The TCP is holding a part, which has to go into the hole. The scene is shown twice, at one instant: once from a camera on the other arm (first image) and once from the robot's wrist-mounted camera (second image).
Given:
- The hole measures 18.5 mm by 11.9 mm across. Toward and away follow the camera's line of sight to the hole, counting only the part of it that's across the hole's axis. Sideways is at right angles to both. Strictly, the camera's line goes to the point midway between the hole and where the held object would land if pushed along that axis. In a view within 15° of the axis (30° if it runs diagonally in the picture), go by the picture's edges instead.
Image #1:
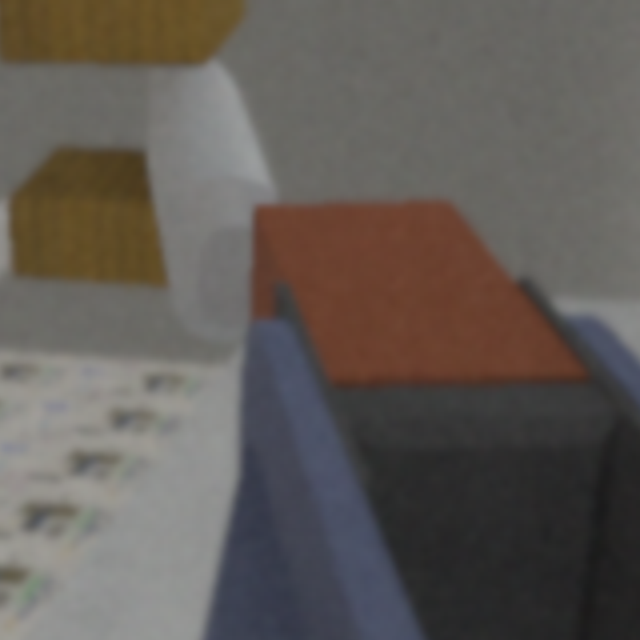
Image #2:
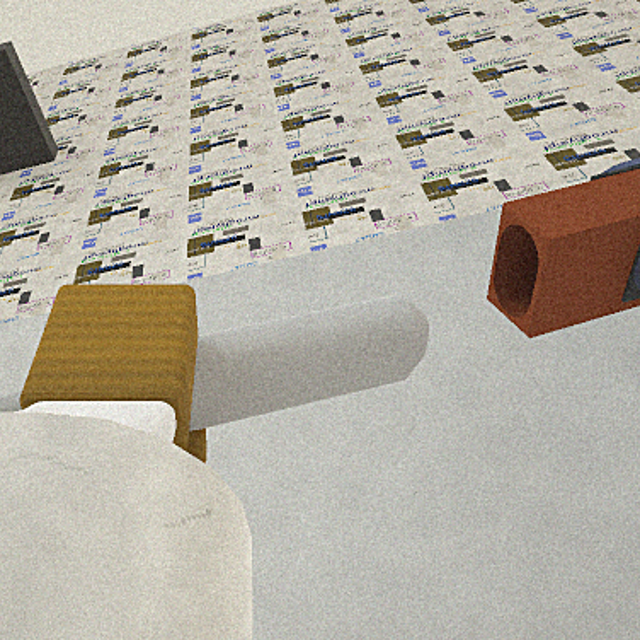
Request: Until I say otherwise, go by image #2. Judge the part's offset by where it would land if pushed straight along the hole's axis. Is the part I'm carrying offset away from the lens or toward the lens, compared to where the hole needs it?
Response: It's offset toward the lens.

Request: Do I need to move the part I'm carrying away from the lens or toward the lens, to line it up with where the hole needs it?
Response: I need to move it away from the lens.

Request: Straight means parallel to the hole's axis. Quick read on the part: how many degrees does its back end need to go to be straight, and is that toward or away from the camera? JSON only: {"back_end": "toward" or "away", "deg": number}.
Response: {"back_end": "away", "deg": 2}

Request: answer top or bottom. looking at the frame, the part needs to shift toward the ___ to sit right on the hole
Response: top

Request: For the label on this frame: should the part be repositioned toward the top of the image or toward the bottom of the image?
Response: Top

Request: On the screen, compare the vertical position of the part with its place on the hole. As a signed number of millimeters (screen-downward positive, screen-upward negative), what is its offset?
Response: +6.2 mm

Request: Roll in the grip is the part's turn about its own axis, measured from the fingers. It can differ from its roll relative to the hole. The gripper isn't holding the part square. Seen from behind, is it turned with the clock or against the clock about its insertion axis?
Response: It's turned against the clock.

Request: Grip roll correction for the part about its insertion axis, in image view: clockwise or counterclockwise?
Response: clockwise

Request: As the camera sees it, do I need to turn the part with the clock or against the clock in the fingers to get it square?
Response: with

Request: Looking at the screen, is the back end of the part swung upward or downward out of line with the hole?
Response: upward
